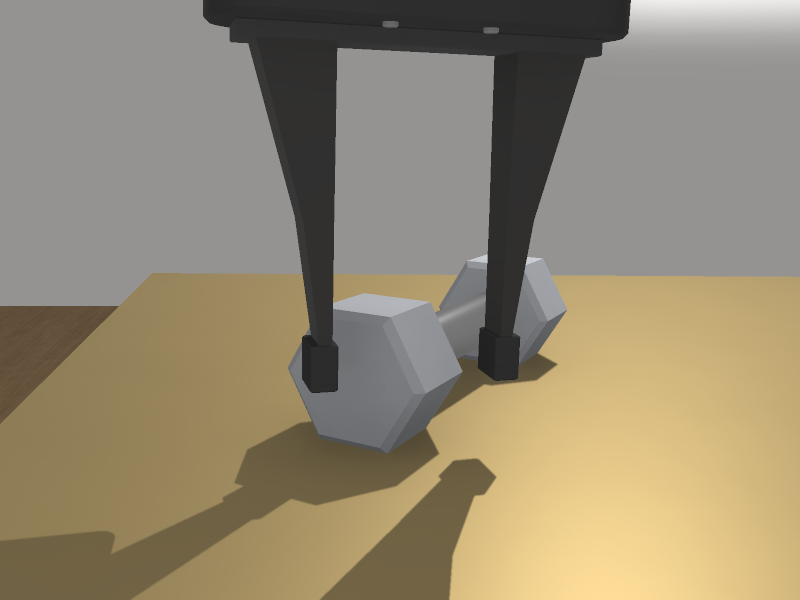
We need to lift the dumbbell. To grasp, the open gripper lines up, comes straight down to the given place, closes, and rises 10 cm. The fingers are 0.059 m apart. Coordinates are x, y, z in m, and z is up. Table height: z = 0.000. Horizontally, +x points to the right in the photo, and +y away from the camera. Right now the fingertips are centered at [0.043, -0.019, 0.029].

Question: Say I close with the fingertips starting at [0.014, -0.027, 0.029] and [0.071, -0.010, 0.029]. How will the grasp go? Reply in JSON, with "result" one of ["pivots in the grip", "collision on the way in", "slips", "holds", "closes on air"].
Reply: {"result": "slips"}
